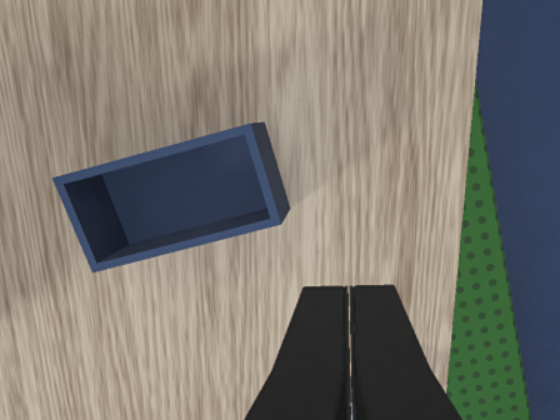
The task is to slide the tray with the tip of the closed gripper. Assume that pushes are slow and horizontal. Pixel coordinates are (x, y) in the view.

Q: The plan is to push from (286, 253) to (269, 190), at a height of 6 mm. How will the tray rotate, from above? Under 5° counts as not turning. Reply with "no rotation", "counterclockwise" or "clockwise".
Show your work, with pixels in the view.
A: In the view, it goes mostly up.
The center of mass is at (184, 193). Projected to the push's height, it's at (189, 190).
The push's line passes right of the center of mass.
Pushing up, right of the center of mass, turns it counterclockwise.
Answer: counterclockwise
